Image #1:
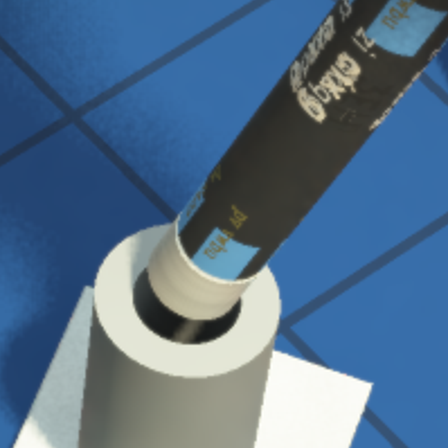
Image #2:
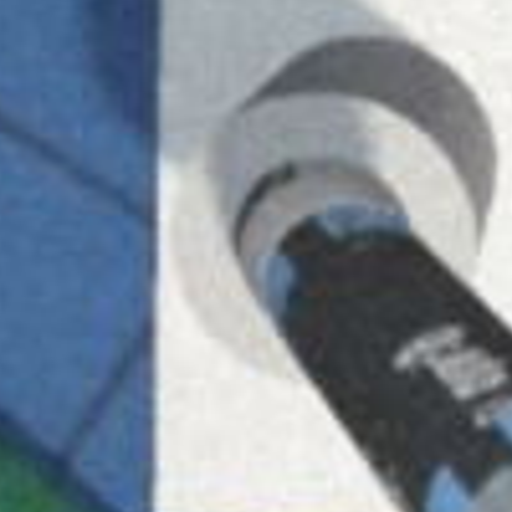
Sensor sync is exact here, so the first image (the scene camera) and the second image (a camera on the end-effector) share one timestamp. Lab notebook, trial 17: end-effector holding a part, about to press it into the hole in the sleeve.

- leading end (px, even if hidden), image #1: (191, 280)
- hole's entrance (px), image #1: (186, 299)
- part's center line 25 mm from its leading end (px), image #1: (255, 196)
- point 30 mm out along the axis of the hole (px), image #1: (205, 176)
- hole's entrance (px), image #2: (324, 243)
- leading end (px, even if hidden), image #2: (320, 252)
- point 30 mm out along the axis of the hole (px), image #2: (278, 322)
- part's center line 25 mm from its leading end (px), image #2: (377, 320)
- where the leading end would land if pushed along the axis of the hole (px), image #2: (326, 241)
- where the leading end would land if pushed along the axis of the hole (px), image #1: (188, 298)
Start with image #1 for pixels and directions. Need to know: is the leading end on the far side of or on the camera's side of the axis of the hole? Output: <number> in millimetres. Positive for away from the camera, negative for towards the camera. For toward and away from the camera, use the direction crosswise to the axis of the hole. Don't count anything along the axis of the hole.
0.1
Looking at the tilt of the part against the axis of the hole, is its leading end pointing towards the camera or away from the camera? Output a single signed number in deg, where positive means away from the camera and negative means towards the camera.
3
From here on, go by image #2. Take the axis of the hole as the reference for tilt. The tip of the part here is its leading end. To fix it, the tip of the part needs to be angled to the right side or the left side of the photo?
It needs to be angled to the right side.
